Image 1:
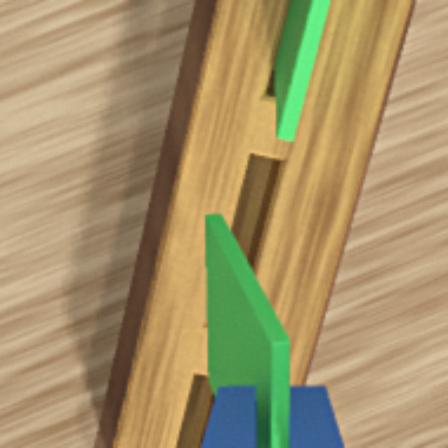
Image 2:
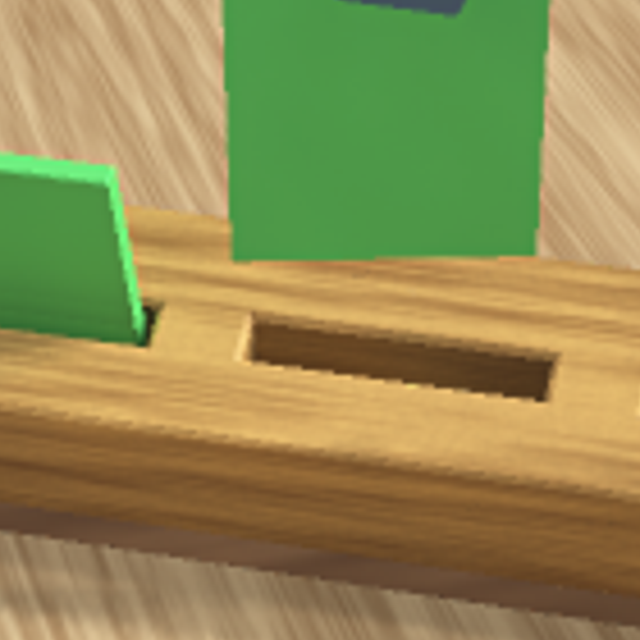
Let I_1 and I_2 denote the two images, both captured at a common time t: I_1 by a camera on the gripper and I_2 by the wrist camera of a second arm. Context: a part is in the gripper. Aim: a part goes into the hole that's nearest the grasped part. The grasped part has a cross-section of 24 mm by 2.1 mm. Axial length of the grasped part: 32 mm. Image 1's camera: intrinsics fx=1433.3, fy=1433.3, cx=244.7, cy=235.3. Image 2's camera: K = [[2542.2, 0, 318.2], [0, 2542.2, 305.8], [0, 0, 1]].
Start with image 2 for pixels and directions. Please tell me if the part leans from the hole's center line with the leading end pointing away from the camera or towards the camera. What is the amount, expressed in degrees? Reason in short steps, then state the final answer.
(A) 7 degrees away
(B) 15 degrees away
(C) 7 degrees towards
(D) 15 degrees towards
Leading end at (383, 253)
20 mm back along its center line: (385, 32)
If it were straight, that would be at (371, 76)
The difference has a component of 49.6 px away from the camera
At about 9.75 px/mm, that's 49.6 / 9.75 = 5.1 mm
Its tail end leans asin(5.1 / 20) = 15° that way, so its leading end points towards the camera
So: D

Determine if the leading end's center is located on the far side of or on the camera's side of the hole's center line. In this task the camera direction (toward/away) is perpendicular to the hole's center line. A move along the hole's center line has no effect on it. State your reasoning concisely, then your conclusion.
Image 2: leading end at (383, 253), hole at (396, 356)
Image 1: leading end at (214, 298), hole at (243, 244)
Let g be the gap along the axis, d the offset away from image 2's camera, and s the offset to the right in image 2
s ≈ -0.5 mm
In image 2 it looks 8.2 mm out along the axis: 0.61 g + 0.79 d = 8.2
In image 1 it looks -3.5 mm across the axis (right is positive): 1.0 d + 0.05 s = -3.5
Solving: g = 17.9 mm, d = -3.5 mm
So: Camera's side

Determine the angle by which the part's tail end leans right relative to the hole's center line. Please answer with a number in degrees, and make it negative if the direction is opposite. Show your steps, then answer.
Leading end at (383, 253)
20 mm back along its center line: (385, 32)
If it were straight, that would be at (371, 76)
The difference has a component of 17.1 px right
At about 13.62 px/mm, that's 17.1 / 13.62 = 1.3 mm
Its tail end leans asin(1.3 / 20) = 4° that way, so its leading end points left
So: 4

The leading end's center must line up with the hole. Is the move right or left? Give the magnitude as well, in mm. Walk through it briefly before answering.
Leading end at (383, 253), hole at (396, 356)
Gap along the axis ≈ 17.9 mm
Pushed straight in, it lands at (392, 389)
Its miss has a component of 5.5 px left
Scale that way ≈ 11.81 px/mm
Offset = 5.5 / 11.81 = 0.5 mm
So: Right, 0.5 mm

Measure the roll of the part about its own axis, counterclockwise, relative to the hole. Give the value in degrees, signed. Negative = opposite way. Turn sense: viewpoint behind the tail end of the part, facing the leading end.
14
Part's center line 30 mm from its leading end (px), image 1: (275, 428)
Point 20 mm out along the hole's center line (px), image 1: (241, 308)
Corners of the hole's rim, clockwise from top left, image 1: (249, 154), (281, 161), (237, 330), (206, 324)
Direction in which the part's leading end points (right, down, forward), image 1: [-0.24, -0.43, 0.87]
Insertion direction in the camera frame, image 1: [0.01, -0.39, 0.92]
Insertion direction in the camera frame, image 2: [0.06, 0.63, 0.78]
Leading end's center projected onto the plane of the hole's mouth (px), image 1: (218, 242)

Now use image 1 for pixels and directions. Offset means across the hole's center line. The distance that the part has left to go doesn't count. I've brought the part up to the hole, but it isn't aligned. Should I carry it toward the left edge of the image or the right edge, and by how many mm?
The right edge, 3.5 mm

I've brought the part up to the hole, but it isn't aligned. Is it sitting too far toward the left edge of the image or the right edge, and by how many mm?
The left edge, 3.5 mm
